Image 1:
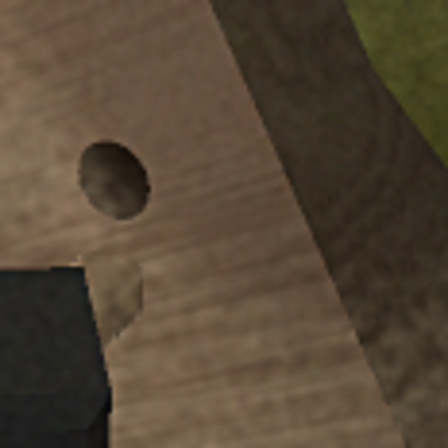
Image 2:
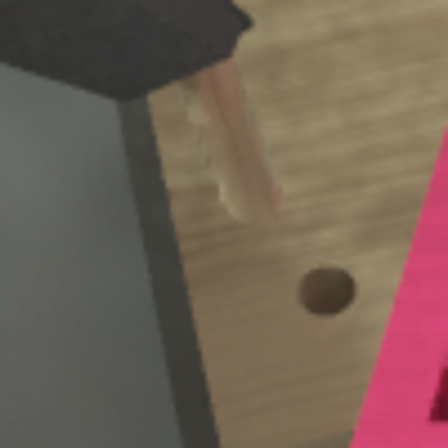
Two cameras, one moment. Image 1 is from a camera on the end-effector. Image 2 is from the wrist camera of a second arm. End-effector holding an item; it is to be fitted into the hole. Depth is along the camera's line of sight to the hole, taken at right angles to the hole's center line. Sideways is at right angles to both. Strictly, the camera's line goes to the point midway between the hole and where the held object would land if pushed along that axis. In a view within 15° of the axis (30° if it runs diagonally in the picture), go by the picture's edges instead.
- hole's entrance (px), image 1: [113, 180]
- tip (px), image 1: [129, 269]
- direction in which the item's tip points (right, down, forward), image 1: [0.54, -0.44, 0.71]
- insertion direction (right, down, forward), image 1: [0.62, -0.44, 0.66]
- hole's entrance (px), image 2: [326, 290]
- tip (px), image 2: [262, 219]
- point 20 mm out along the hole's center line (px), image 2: [303, 168]
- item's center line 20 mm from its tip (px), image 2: [211, 88]
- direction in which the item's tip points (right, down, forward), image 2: [0.21, 0.63, 0.75]
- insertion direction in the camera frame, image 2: [0.12, 0.63, 0.77]
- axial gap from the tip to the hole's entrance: 8 mm
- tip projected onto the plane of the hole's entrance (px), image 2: [272, 264]
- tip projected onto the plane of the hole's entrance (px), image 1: [190, 224]
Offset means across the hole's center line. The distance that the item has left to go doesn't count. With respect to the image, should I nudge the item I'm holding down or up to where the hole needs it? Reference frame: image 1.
up
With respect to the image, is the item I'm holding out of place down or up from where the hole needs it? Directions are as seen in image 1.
down
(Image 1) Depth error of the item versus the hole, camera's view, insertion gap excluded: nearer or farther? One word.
nearer
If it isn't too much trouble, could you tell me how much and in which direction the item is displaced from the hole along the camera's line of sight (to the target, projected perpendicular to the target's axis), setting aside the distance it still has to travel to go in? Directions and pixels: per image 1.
3 mm toward the camera
